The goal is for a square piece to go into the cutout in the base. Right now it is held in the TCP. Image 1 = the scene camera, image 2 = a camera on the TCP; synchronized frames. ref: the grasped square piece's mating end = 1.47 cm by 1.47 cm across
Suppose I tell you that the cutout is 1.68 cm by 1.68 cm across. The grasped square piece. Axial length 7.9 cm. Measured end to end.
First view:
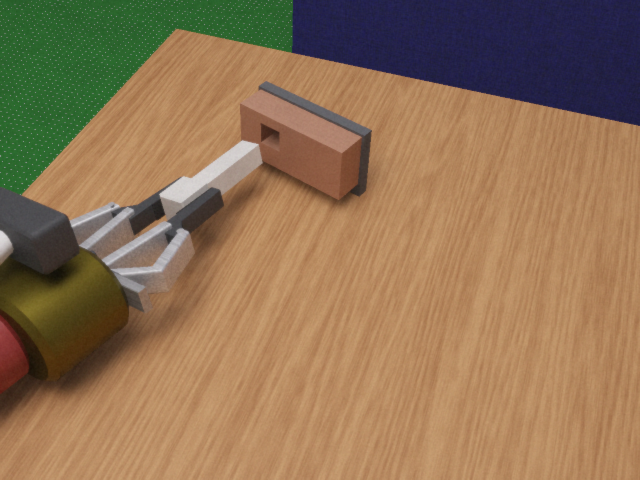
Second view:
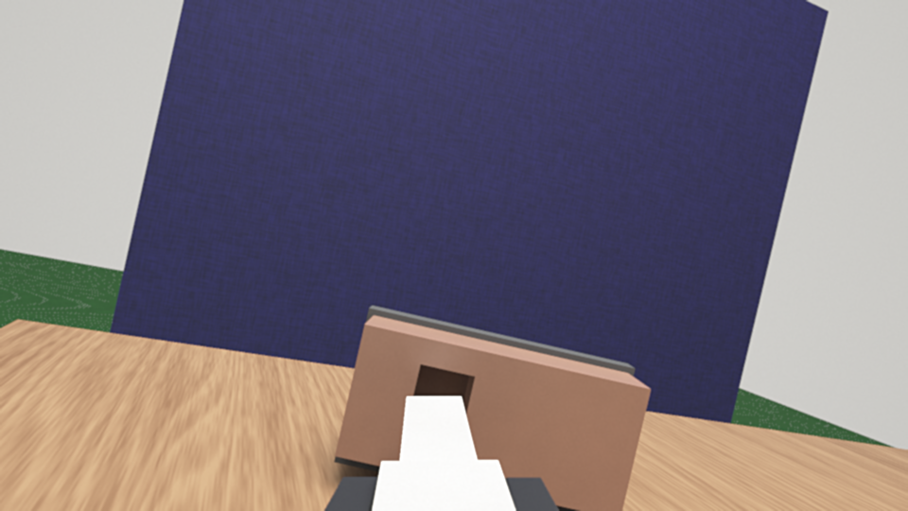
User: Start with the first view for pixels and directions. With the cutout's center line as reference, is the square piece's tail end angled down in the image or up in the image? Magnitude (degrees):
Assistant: Down, 1°

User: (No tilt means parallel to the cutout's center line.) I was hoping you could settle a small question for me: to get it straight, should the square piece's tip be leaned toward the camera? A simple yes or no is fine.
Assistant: Yes

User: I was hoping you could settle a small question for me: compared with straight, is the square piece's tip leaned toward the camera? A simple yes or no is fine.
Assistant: No

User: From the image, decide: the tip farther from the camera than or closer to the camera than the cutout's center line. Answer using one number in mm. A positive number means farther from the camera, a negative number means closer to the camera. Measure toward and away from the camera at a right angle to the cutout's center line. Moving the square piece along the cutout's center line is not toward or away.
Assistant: 3.2

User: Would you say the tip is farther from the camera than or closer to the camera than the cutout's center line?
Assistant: Farther

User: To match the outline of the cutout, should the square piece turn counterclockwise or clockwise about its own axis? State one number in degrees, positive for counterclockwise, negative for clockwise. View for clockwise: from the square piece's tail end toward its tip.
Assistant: -12
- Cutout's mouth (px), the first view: (270, 137)
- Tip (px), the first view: (252, 151)
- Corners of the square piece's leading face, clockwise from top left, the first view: (242, 140), (258, 144), (262, 163), (246, 158)
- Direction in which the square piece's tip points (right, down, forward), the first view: [0.58, -0.55, 0.61]
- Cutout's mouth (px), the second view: (441, 397)
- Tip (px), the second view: (433, 423)
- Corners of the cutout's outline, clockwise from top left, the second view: (420, 364), (475, 376), (462, 430), (408, 418)
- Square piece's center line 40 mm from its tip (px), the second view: (437, 483)
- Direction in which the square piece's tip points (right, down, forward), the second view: [-0.05, -0.02, 1.00]
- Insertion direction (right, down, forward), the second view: [-0.02, -0.02, 1.00]
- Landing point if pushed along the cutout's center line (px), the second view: (434, 406)
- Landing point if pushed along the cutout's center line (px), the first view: (268, 140)

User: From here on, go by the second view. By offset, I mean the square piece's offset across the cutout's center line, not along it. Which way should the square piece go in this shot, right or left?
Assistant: It should go right.

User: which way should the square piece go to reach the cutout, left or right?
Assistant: right
